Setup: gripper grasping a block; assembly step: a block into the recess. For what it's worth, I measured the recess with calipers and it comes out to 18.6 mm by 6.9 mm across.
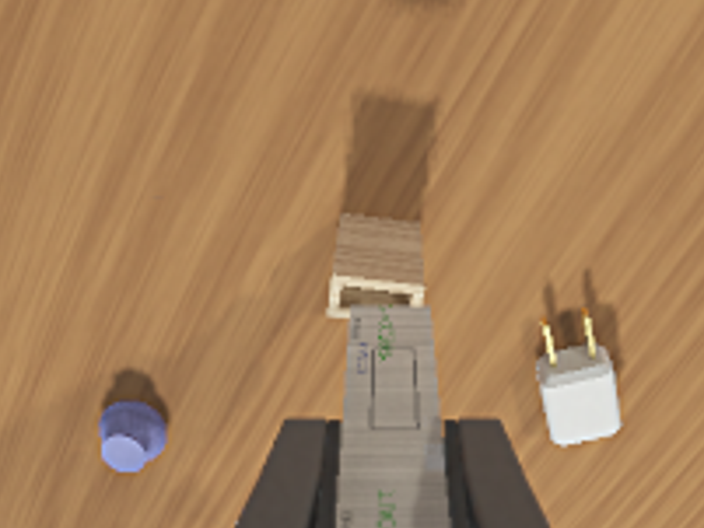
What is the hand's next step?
Turn the block 8° clockwise, as seen from its back end. Shift the block 3.6 mm left and 10.3 mm to the far side. Then push it straight in.
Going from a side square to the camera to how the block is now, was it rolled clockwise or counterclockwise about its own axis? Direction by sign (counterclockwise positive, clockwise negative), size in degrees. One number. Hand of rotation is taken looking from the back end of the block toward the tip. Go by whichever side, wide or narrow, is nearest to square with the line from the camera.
0
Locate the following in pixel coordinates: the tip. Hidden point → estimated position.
(390, 315)
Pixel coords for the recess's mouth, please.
(375, 301)
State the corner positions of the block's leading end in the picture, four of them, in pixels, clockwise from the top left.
(354, 307), (425, 307), (425, 323), (355, 323)
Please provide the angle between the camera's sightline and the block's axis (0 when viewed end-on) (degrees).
29
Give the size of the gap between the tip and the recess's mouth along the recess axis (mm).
27.0
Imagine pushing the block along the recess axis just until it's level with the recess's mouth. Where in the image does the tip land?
(390, 265)
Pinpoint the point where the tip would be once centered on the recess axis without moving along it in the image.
(373, 354)
